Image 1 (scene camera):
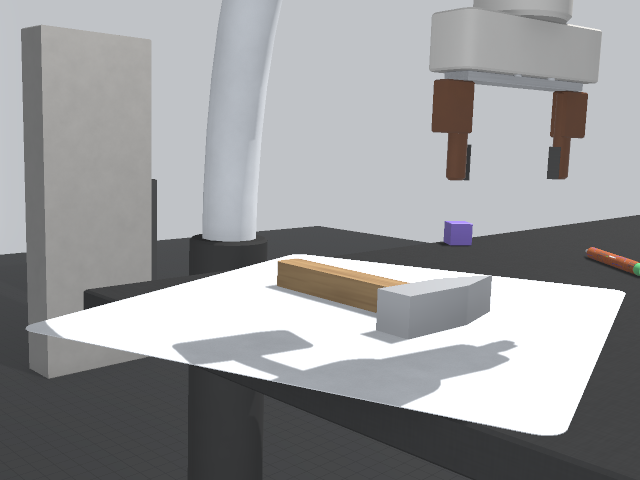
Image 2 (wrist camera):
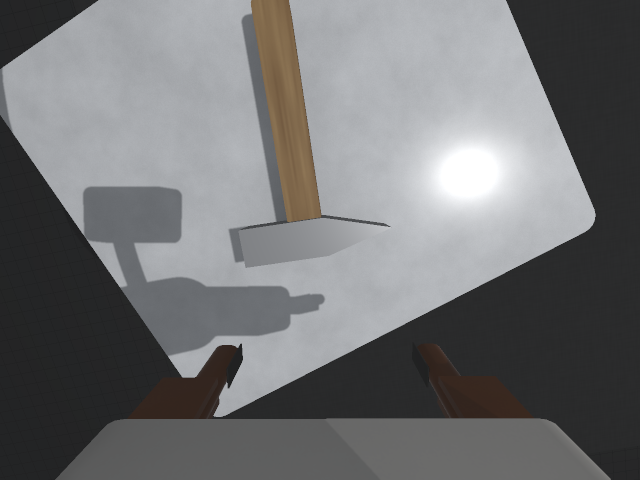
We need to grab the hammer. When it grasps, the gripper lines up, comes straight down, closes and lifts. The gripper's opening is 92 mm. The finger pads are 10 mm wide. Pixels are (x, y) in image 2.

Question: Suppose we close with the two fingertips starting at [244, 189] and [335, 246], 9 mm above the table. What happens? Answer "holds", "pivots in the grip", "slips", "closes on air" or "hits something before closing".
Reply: hits something before closing
